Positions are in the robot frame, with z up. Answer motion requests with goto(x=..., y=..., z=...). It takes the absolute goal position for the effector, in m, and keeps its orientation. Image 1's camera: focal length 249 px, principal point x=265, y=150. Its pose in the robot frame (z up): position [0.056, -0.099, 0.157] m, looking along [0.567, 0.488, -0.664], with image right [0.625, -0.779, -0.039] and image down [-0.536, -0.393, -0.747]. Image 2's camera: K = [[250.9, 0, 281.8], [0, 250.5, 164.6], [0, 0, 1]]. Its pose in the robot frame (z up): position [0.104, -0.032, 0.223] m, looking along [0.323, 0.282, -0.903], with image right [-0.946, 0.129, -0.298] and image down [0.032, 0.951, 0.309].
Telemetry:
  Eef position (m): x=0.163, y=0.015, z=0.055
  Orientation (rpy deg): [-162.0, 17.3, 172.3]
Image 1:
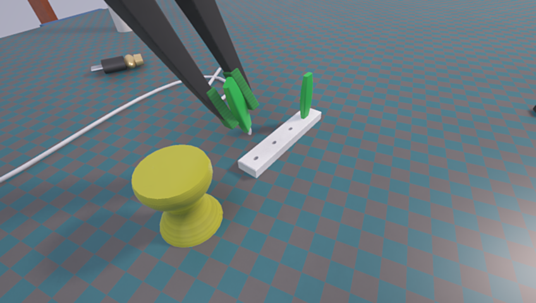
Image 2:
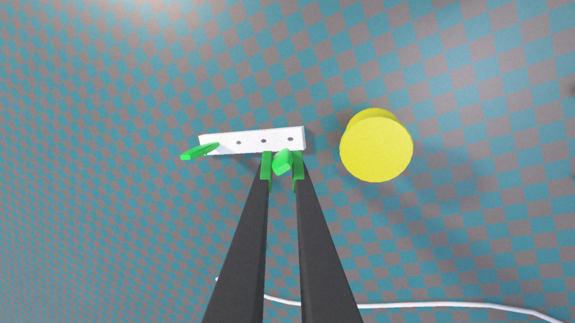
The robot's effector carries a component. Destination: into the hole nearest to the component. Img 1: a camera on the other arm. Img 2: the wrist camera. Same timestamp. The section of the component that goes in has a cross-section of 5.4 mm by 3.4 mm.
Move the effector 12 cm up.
goto(x=0.163, y=0.015, z=0.175)

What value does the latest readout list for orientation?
[-162.0, 17.3, 172.3]
